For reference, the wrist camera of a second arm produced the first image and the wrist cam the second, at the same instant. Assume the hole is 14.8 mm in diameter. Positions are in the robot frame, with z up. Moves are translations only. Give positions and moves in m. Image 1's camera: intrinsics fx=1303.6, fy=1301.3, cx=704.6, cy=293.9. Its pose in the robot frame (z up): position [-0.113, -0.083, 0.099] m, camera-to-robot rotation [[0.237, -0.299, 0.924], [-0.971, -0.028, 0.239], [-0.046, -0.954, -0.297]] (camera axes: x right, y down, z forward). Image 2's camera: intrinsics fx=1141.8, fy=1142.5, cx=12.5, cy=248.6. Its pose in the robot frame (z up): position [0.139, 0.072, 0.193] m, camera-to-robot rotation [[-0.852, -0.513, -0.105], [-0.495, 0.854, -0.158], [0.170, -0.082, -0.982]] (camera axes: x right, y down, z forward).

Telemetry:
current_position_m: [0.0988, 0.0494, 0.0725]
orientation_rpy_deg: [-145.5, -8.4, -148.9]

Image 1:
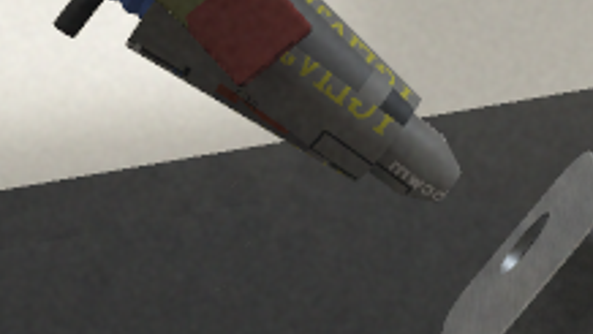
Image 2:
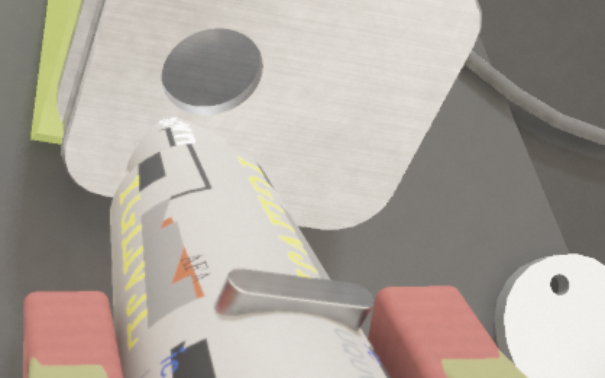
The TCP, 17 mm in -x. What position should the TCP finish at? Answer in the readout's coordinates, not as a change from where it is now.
[0.0818, 0.0494, 0.0725]
